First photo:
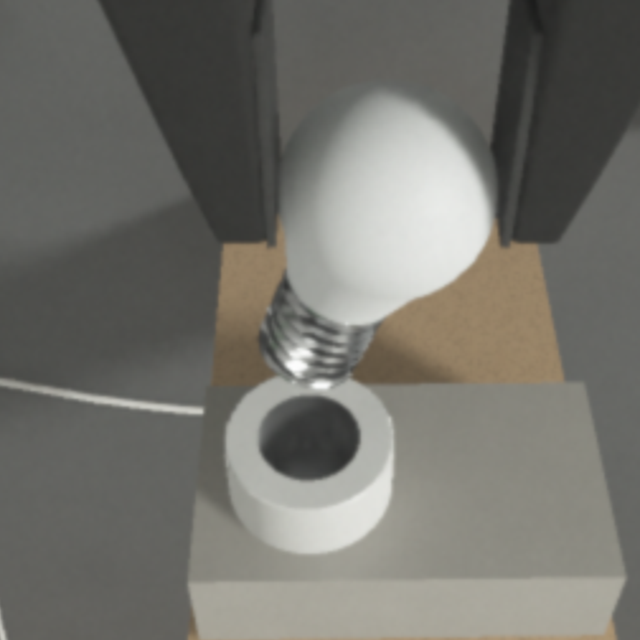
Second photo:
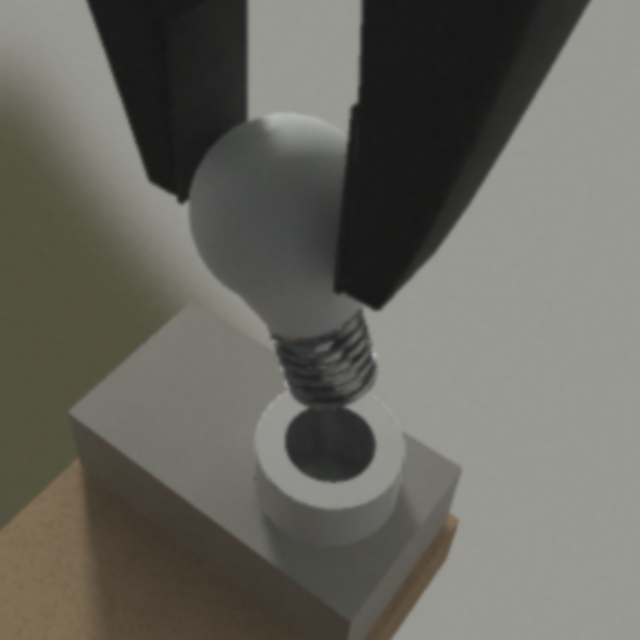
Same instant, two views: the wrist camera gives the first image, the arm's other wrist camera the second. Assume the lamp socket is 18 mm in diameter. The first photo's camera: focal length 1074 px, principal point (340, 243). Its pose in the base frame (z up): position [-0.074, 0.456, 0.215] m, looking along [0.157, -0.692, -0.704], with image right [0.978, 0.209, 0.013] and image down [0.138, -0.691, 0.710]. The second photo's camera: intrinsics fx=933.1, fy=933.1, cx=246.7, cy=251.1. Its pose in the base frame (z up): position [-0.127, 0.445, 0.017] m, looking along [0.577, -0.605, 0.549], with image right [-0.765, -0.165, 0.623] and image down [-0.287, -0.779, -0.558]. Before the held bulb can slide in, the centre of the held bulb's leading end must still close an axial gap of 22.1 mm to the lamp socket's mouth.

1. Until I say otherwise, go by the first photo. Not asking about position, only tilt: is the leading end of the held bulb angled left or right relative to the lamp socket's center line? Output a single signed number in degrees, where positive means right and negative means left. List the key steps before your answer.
Leading end at (306, 349)
50 mm back along its center line: (425, 115)
If it were straight, that would be at (297, 99)
The difference has a component of 128.1 px right
At about 7.79 px/mm, that's 128.1 / 7.79 = 16.4 mm
Its rear end leans asin(16.4 / 50) = 19° that way, so its leading end points left
=> -19
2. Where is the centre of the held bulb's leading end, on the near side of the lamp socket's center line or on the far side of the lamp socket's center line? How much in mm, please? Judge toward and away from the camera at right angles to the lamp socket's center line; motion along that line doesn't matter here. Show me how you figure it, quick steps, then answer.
The first photo: leading end at (306, 349), lamp socket at (309, 436)
The second photo: leading end at (333, 378), lamp socket at (330, 442)
Let g be the gap along the axis, d the offset away from the first photo's camera, and s the offset to the right in the first photo
s ≈ 0.1 mm
In the first photo it looks 13.8 mm out along the axis: 0.57 g + 0.82 d = 13.8
In the second photo it looks 11.1 mm out along the axis: 0.55 g - 0.74 d + 0.38 s = 11.1
Solving: g = 22.1 mm, d = 1.5 mm
=> Far side, 1.5 mm
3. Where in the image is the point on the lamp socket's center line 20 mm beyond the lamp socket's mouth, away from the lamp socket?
(306, 364)
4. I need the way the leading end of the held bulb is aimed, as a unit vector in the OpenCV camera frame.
[-0.33, 0.67, 0.67]
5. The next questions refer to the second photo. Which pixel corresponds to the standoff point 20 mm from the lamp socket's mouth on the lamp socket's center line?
(337, 380)
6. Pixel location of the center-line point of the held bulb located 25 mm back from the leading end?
(300, 266)
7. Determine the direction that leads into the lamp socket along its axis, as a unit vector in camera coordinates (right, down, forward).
[0.00, 0.70, 0.71]
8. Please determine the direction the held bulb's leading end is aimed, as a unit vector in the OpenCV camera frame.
[0.26, 0.81, 0.53]
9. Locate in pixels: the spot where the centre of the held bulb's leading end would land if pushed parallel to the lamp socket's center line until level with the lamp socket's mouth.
(325, 447)
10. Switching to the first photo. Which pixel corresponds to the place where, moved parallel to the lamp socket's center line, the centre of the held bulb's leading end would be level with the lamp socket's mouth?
(309, 429)
